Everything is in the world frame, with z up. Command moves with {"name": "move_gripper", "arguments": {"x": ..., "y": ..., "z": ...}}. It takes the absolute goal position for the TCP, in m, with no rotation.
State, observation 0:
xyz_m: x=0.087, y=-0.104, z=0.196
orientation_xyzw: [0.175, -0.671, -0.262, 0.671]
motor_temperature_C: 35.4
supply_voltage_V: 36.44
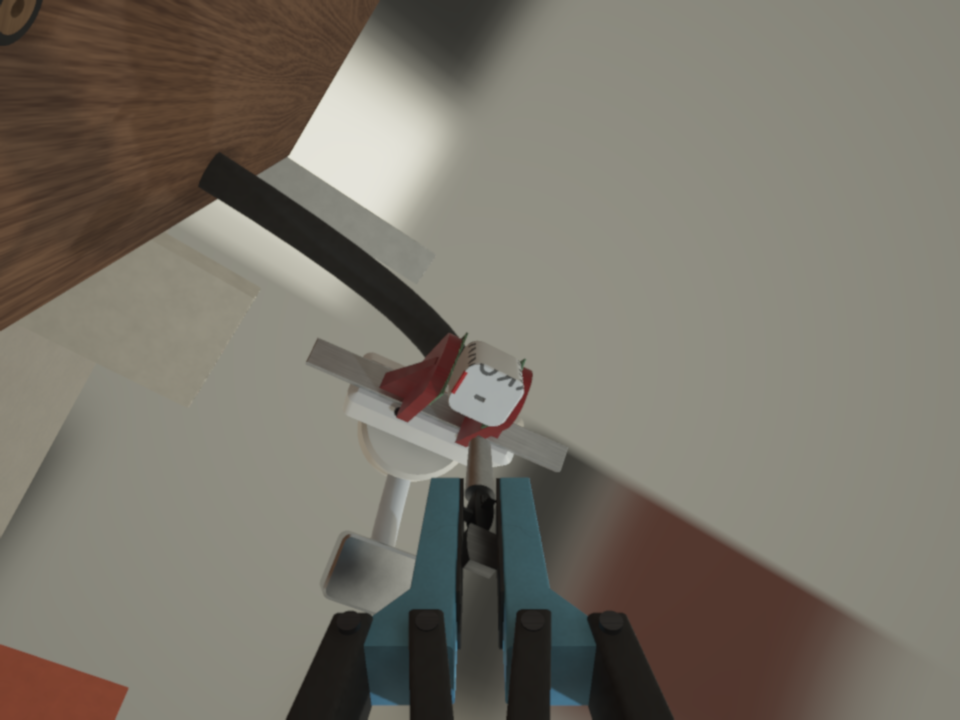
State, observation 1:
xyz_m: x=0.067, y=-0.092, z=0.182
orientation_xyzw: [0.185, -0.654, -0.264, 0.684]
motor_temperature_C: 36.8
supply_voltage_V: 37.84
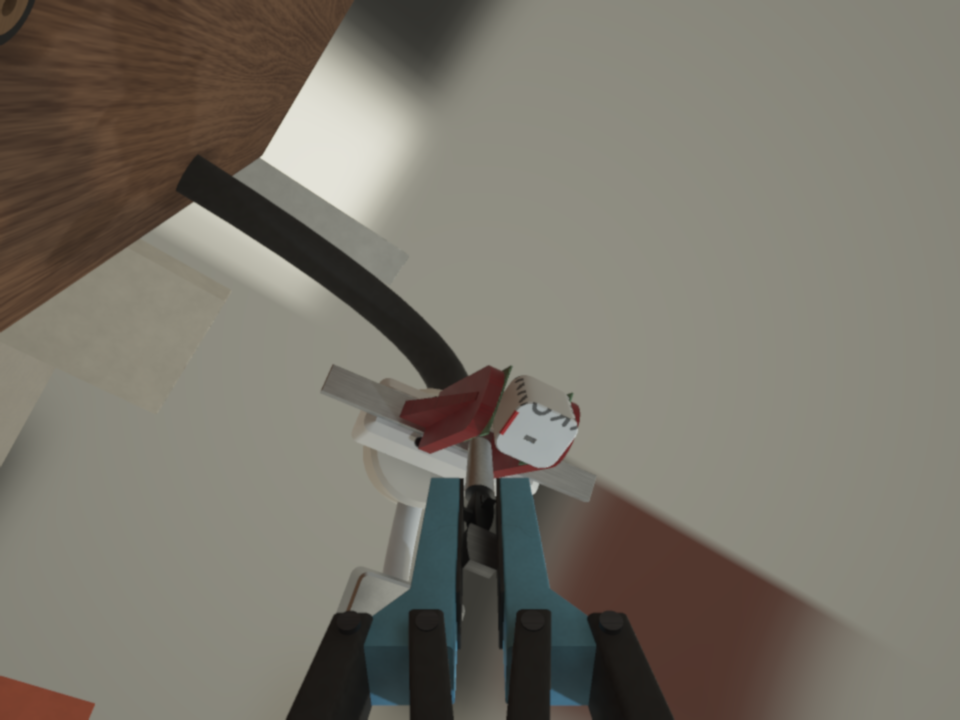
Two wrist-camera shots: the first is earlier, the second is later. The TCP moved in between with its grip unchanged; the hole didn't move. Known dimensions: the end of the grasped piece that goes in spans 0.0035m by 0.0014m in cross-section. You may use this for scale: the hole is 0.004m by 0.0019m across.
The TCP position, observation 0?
x=0.087, y=-0.104, z=0.196
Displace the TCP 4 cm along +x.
{"name": "move_gripper", "arguments": {"x": 0.107, "y": -0.092, "z": 0.182}}
